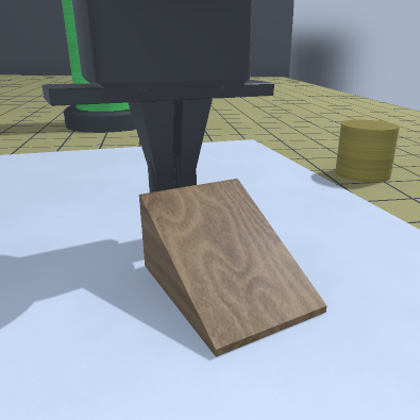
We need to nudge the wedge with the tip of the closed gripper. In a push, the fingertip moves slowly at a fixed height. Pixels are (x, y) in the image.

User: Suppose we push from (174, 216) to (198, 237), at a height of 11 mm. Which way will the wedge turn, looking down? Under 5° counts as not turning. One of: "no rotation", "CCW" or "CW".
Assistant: no rotation
